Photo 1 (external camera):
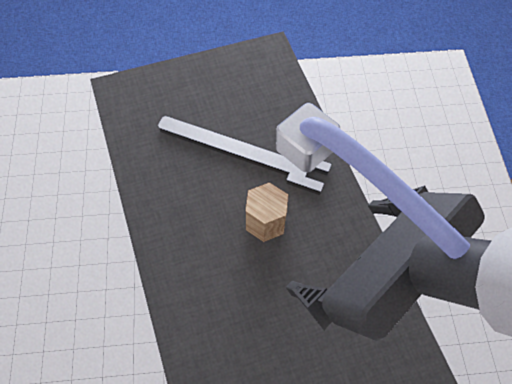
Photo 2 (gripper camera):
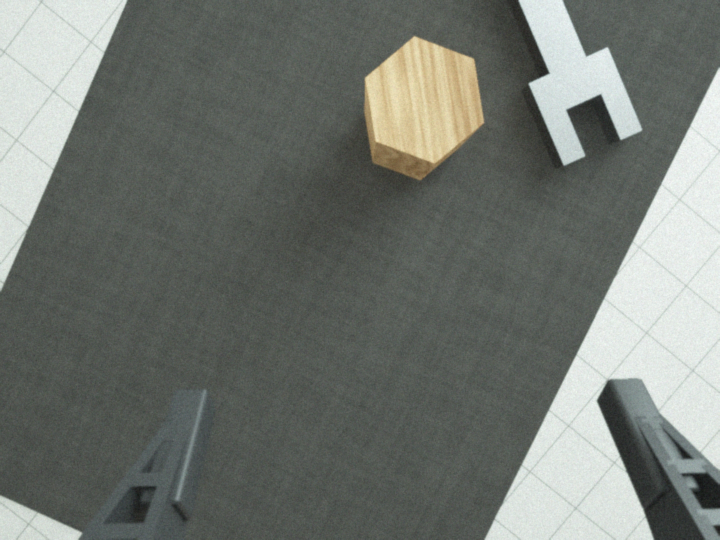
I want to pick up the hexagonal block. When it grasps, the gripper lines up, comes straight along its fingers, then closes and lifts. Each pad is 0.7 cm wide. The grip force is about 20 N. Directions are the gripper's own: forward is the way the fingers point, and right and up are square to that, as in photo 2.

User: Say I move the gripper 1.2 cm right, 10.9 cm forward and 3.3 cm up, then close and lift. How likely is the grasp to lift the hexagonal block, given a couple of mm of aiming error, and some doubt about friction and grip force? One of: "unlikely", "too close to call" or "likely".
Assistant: likely

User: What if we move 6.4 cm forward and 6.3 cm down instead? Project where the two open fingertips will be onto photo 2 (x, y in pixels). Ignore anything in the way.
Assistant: (277, 350) and (497, 345)

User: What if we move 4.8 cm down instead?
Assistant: (248, 484) and (551, 477)

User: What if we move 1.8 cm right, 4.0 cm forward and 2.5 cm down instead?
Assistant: (308, 334) and (586, 327)

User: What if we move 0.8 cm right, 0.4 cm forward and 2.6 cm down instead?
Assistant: (265, 437) and (596, 429)

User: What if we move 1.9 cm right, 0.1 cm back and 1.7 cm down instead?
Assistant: (296, 434) and (652, 425)

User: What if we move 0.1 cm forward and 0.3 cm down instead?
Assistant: (215, 403) and (595, 393)

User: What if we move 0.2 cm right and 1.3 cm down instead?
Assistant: (232, 427) and (592, 418)

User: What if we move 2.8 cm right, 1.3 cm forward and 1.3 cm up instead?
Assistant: (323, 319) and (709, 308)
